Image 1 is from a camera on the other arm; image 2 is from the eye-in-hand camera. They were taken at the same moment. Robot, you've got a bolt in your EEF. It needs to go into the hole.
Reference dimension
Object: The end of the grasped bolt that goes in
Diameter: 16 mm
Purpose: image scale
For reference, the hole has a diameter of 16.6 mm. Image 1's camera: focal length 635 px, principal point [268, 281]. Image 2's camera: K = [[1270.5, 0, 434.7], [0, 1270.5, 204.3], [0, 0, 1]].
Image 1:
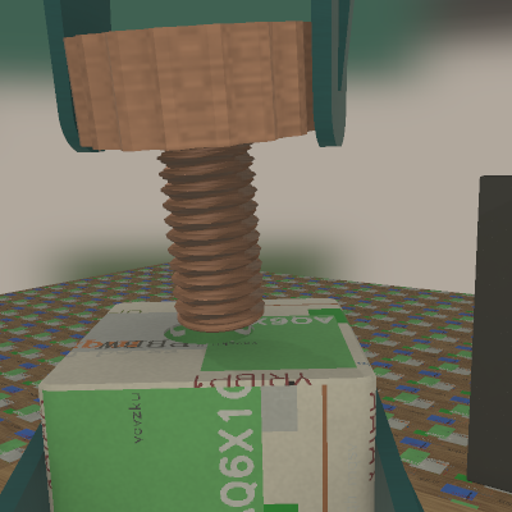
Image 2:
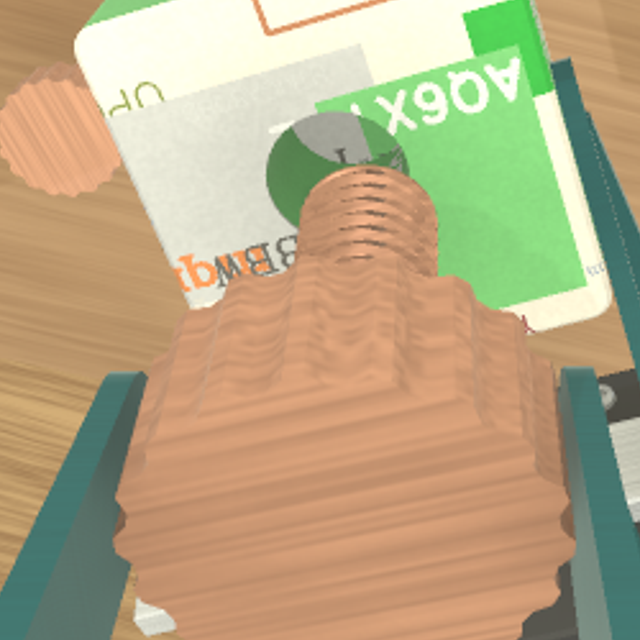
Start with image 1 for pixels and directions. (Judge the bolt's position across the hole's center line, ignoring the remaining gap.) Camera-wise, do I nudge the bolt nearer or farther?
farther
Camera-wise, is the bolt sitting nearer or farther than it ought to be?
nearer
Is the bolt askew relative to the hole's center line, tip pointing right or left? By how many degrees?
3° right
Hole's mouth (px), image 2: [337, 178]
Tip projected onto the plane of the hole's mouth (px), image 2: [371, 204]
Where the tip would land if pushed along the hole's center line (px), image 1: [221, 336]
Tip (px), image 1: [221, 315]
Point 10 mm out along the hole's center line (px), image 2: [331, 217]
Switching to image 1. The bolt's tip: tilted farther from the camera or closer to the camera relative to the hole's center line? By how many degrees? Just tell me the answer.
8° farther
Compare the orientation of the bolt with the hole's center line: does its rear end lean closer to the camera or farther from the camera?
Closer
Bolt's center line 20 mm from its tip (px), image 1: [210, 204]
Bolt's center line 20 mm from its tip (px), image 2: [360, 335]
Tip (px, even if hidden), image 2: [369, 219]
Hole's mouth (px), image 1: [209, 330]
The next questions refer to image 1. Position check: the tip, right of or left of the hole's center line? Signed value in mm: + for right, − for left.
+2
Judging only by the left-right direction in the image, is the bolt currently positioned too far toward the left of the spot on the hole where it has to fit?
No
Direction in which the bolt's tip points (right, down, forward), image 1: [0.06, 0.94, 0.34]
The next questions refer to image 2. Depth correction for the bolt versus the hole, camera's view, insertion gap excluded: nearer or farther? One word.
nearer
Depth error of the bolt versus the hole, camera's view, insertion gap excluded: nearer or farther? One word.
farther
